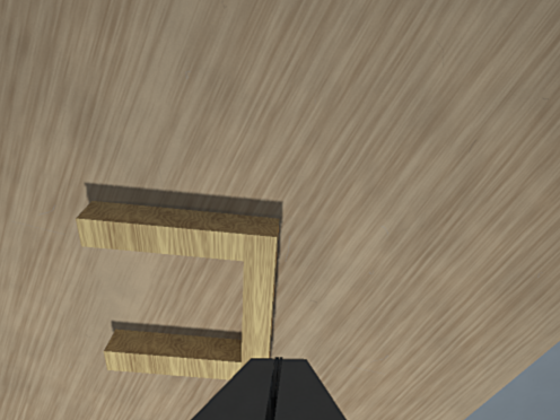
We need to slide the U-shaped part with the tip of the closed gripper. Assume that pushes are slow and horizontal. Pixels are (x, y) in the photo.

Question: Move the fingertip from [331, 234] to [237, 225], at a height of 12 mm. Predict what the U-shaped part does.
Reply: It slides, and turns counterclockwise by about 15° (seen from above).
